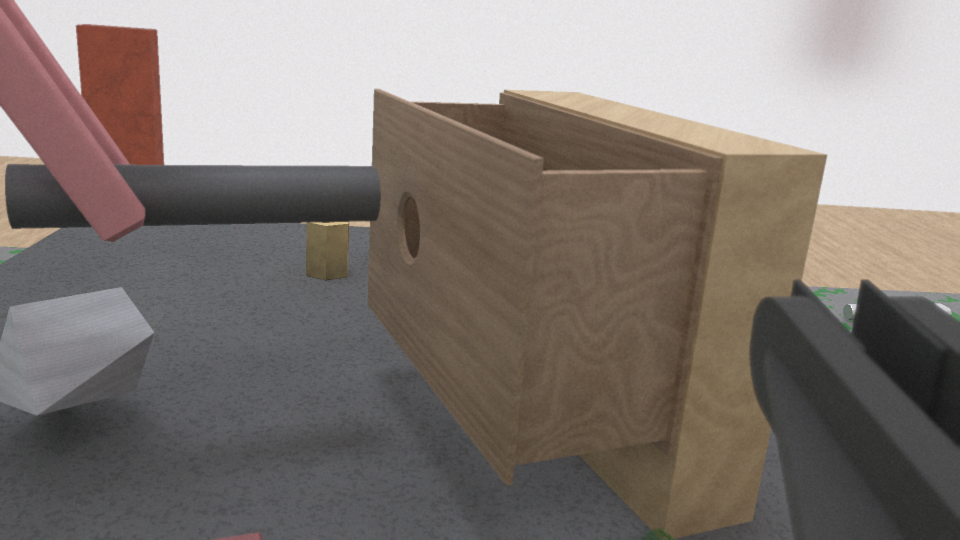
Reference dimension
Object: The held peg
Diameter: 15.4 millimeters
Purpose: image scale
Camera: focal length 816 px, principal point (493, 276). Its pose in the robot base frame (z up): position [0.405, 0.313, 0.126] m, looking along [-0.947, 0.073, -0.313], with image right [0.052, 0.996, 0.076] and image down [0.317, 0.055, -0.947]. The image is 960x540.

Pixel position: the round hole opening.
(408, 228)
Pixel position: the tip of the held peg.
(373, 193)
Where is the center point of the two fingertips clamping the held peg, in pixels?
(129, 216)
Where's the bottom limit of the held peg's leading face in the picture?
(374, 221)
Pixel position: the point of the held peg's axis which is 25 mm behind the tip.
(282, 194)
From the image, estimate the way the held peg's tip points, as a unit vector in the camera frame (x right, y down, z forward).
[0.93, -0.05, 0.38]
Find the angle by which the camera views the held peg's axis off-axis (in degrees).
76
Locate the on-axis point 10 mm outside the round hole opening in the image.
(374, 229)
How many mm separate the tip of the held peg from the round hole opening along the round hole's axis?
10.6 mm
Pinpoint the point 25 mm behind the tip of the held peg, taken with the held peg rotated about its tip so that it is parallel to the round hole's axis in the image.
(282, 195)
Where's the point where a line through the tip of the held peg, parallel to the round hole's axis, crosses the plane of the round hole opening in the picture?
(410, 192)
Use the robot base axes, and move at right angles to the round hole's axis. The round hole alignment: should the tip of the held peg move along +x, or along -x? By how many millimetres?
0.3 mm -x
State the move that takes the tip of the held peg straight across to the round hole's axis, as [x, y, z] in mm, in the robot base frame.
[-0.3, -0.1, -10.4]
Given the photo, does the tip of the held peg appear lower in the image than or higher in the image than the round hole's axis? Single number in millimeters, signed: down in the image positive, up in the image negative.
-10.0
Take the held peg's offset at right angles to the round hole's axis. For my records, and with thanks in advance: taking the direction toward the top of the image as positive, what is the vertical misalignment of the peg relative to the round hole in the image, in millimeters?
+10.0 mm
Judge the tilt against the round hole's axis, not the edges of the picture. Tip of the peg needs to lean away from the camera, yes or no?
Yes
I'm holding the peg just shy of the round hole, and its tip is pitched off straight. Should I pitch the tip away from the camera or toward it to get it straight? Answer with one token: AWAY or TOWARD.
AWAY
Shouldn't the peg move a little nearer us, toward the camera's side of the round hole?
No
